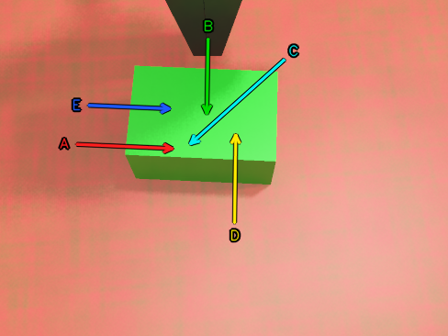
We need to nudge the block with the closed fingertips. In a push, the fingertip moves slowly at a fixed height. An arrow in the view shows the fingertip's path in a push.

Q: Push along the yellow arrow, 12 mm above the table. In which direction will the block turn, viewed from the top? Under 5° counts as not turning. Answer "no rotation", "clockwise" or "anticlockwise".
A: anticlockwise
